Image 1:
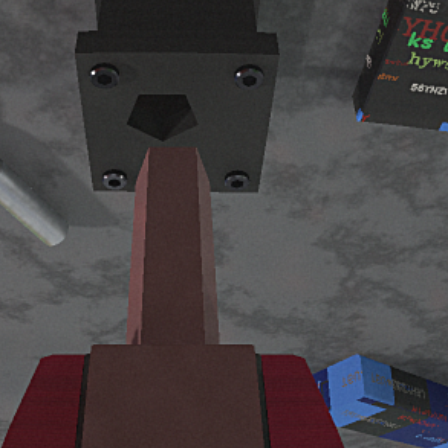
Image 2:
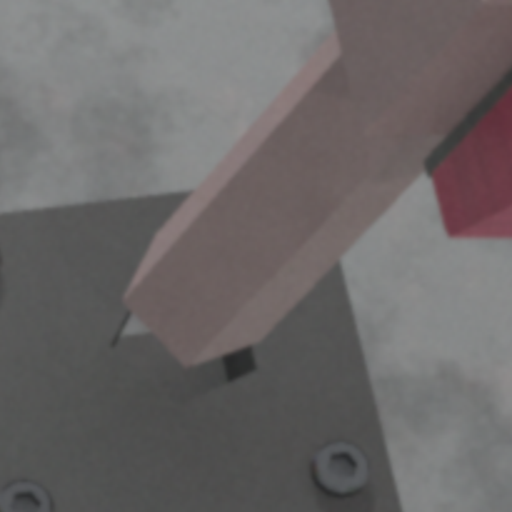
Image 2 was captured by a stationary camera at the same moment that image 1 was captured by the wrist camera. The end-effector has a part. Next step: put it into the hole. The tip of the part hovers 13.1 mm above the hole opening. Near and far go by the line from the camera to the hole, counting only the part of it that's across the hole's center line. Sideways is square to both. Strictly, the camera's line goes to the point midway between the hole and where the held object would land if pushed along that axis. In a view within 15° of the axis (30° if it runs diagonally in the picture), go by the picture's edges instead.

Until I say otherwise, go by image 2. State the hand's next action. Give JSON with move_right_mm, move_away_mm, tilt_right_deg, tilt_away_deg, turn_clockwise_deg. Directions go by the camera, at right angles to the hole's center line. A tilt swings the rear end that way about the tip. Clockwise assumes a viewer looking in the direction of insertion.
{"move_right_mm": 0.8, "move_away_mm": 3.1, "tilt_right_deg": -13, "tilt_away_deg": -7, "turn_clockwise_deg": 0}
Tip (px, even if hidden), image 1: (172, 171)
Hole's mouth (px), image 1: (162, 116)
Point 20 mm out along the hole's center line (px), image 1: (160, 191)
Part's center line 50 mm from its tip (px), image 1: (172, 370)
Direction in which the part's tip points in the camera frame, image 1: [0.00, -0.69, 0.73]
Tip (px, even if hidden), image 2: (191, 302)
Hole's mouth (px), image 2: (186, 336)
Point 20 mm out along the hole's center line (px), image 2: (220, 248)
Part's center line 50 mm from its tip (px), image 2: (423, 49)
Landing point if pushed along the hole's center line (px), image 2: (169, 359)
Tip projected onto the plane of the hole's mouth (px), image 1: (173, 123)
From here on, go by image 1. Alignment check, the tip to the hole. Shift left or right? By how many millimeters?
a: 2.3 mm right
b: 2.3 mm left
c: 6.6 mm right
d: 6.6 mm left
b
